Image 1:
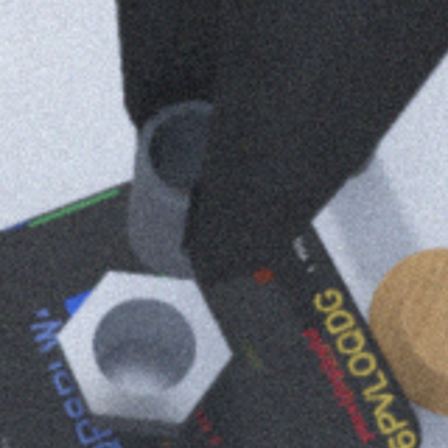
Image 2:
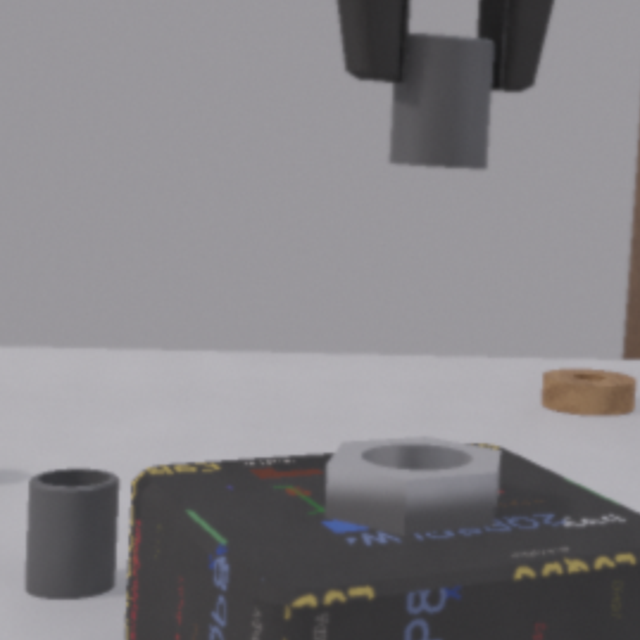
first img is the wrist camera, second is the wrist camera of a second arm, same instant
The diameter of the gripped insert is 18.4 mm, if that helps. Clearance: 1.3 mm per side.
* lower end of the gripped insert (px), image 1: (184, 227)
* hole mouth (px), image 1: (144, 345)
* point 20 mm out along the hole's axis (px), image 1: (150, 308)
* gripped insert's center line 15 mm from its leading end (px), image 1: (193, 183)
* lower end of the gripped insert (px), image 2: (438, 165)
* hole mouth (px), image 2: (417, 456)
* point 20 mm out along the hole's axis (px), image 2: (423, 353)
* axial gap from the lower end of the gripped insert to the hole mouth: 55.7 mm
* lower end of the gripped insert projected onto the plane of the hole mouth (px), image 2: (420, 452)
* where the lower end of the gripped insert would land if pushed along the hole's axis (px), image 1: (161, 348)
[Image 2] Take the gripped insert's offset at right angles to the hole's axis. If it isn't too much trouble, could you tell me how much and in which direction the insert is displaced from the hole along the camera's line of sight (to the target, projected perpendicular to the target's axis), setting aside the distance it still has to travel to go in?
3.4 mm away from the camera
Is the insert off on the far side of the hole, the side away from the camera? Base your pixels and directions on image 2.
Yes
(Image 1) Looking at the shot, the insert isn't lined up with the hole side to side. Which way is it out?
Right
